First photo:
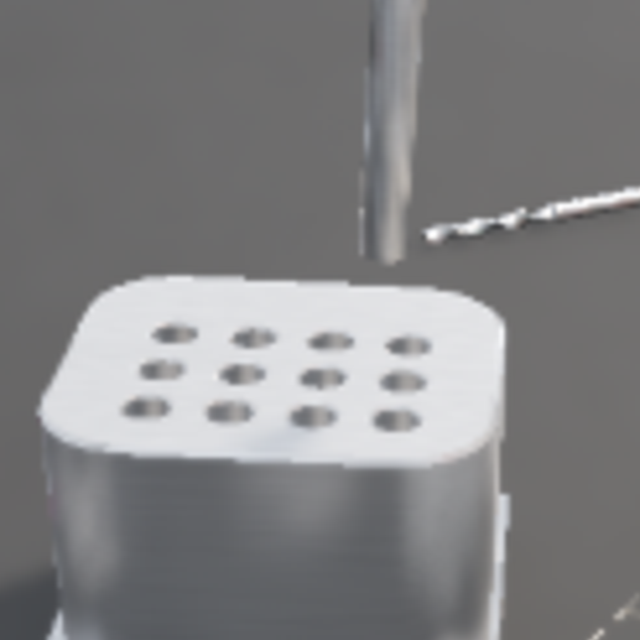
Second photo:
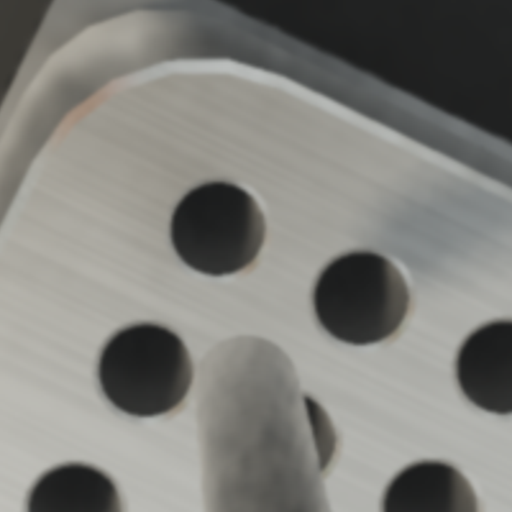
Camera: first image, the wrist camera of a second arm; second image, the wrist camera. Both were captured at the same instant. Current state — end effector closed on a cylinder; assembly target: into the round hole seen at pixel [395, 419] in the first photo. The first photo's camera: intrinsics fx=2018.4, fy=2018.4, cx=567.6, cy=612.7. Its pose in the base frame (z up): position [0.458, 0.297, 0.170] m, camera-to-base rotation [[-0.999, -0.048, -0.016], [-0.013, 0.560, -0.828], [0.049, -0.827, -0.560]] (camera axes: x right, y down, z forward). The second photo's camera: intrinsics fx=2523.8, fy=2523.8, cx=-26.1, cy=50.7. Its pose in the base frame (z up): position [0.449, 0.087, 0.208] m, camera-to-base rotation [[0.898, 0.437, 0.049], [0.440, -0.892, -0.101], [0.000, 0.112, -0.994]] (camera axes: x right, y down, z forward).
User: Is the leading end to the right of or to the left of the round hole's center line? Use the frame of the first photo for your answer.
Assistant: Left
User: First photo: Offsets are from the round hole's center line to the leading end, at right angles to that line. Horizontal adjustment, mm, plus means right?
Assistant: 2 mm
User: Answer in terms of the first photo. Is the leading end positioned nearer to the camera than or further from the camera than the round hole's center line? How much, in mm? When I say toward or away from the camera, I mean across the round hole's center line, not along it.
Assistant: 5 mm further
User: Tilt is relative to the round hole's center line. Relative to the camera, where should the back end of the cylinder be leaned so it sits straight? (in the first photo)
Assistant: Toward the camera
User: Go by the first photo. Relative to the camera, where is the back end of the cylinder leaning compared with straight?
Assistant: Away from the camera
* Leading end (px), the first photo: (382, 252)
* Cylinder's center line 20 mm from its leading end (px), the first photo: (392, 97)
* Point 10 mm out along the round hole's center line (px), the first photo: (395, 349)
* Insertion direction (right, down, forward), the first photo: [-0.05, 0.83, 0.56]
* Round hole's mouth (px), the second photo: (218, 230)
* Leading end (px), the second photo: (246, 386)
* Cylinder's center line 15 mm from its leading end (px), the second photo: (257, 457)
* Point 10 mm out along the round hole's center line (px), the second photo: (233, 259)
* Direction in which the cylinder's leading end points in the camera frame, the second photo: [0.07, -0.12, 0.99]
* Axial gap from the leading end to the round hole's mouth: 21 mm
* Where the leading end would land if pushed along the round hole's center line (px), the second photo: (212, 310)
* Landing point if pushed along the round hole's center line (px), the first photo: (382, 399)
